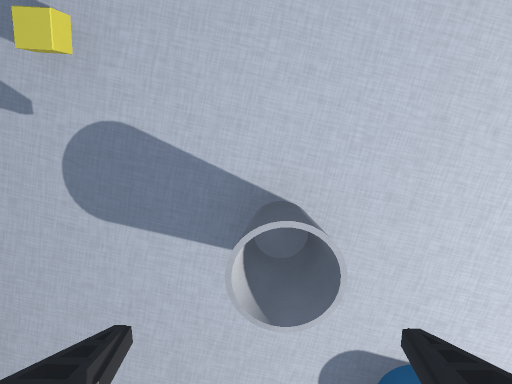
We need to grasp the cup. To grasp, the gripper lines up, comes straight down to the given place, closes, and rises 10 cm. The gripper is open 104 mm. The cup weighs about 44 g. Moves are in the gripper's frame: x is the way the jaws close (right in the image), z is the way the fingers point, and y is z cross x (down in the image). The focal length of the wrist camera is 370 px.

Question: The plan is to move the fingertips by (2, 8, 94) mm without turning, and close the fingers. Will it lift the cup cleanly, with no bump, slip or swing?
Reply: Yes

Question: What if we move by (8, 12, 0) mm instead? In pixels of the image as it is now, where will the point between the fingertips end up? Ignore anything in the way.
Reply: (284, 362)

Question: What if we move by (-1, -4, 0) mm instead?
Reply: (262, 325)

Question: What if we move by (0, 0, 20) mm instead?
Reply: (265, 307)
